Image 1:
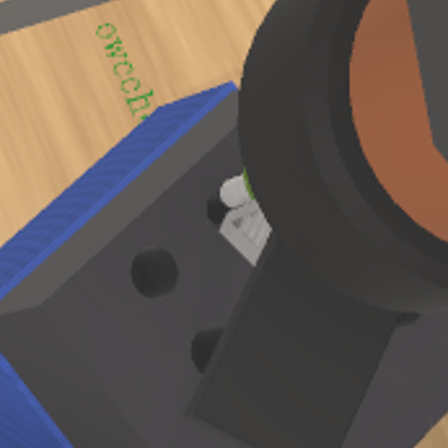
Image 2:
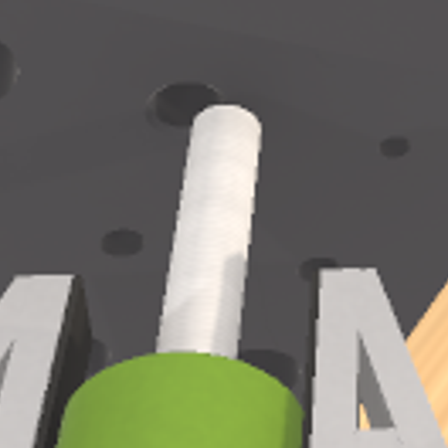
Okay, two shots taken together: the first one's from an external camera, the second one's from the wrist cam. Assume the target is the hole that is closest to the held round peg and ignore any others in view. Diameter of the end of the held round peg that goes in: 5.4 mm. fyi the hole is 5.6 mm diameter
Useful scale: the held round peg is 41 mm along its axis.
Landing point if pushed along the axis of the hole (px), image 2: (226, 106)
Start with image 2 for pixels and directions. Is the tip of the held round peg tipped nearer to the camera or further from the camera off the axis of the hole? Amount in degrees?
8° further
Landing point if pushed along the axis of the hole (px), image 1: (227, 195)
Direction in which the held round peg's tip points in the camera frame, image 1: [-0.35, 0.22, 0.91]
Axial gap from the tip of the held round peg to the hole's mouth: 2.5 mm
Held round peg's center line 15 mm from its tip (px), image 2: (208, 269)
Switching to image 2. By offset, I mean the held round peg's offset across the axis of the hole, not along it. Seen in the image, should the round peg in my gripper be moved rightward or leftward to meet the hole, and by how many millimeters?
Leftward, 3.1 mm
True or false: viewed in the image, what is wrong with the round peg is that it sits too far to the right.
True
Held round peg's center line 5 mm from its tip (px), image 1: (242, 190)
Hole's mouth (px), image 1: (221, 210)
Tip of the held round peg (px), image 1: (234, 193)
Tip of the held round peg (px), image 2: (226, 130)
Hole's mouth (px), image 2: (187, 110)
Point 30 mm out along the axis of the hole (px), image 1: (301, 187)
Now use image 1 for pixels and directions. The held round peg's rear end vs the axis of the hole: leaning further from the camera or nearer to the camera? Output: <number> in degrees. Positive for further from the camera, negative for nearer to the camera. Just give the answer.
-10
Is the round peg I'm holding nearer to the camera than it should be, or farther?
It's farther than it should be.
